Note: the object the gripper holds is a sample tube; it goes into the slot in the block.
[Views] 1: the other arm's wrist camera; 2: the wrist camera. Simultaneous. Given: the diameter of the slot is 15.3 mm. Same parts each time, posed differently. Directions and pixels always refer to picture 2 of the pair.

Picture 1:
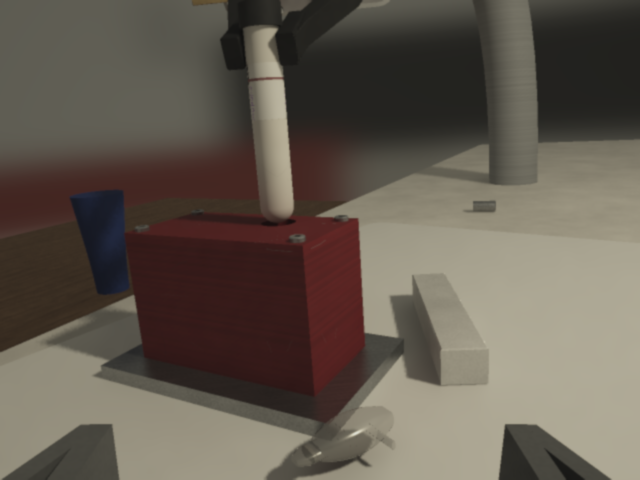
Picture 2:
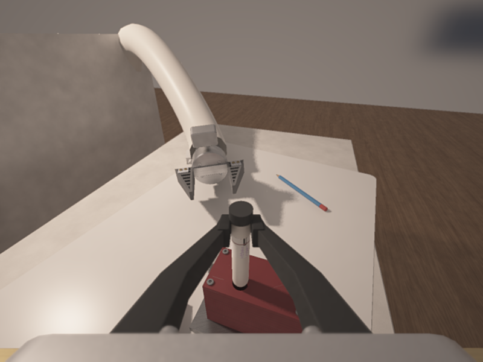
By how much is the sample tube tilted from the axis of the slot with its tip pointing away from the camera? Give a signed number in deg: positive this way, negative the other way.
0
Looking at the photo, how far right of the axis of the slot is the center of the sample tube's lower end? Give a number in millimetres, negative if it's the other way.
0.0
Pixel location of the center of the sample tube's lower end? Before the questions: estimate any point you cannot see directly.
(240, 282)

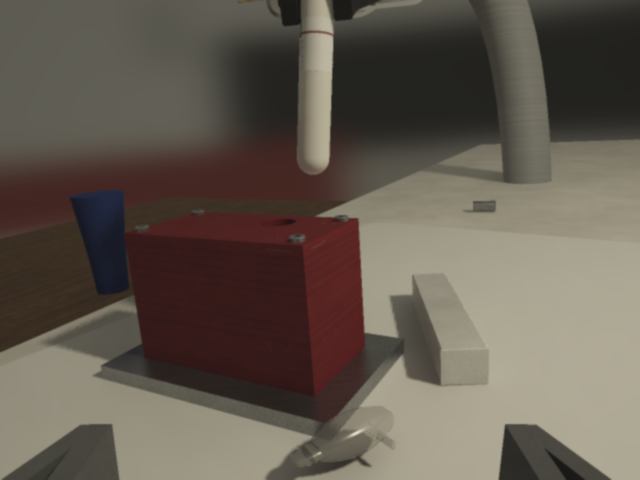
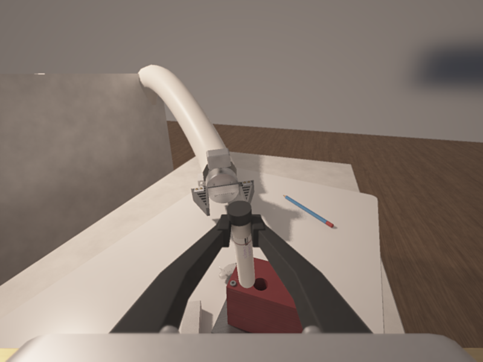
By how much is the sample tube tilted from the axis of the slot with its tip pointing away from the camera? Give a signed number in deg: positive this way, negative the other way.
7
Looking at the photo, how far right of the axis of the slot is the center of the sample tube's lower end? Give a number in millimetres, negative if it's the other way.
-12.4
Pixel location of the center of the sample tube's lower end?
(247, 283)

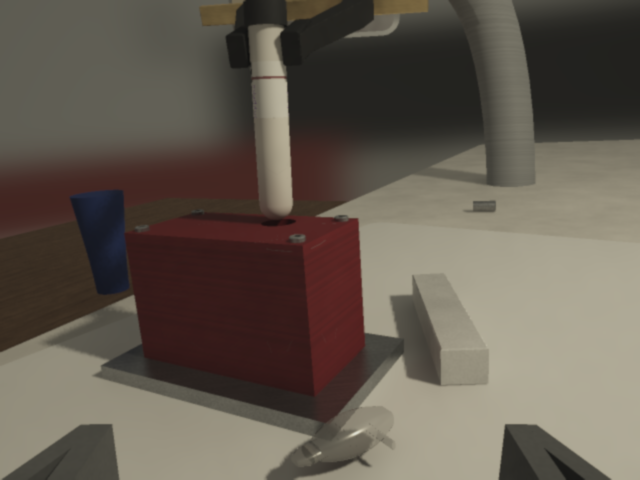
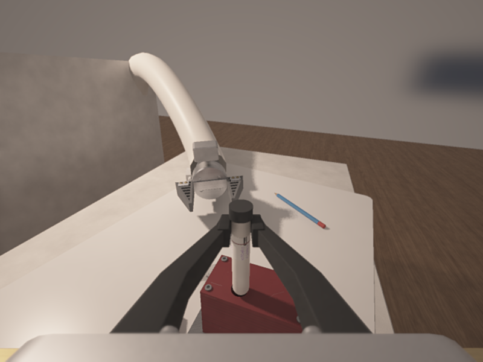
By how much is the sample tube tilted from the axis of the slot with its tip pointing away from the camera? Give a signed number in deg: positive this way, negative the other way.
0
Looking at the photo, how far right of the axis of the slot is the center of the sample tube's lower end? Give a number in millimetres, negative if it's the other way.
1.4
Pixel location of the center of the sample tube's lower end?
(240, 291)

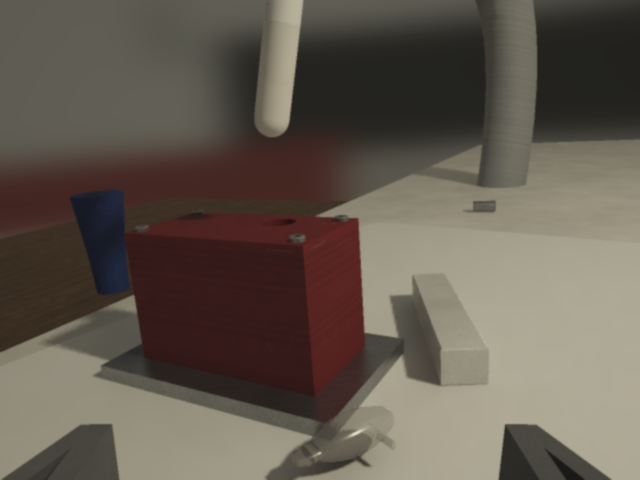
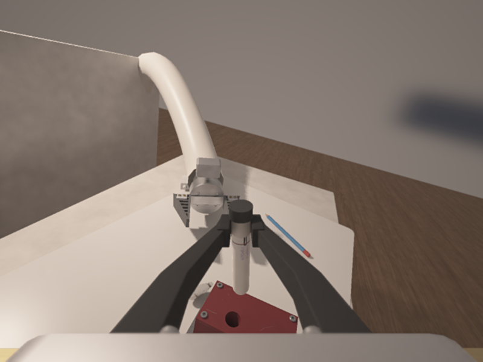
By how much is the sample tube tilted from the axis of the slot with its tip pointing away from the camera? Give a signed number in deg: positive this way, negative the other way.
4
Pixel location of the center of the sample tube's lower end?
(240, 291)

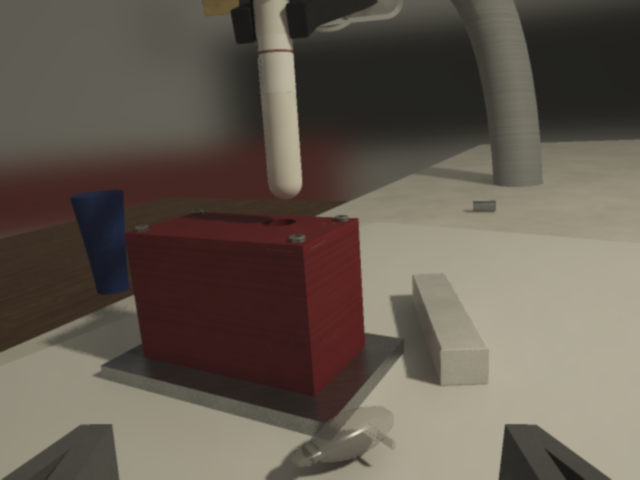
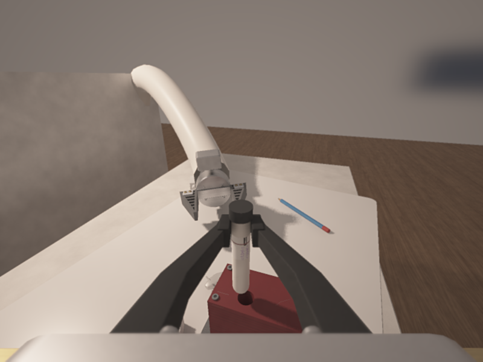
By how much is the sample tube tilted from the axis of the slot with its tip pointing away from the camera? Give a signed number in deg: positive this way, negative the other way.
2
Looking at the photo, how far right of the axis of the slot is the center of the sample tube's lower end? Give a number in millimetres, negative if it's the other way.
-4.4
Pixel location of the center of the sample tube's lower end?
(240, 289)
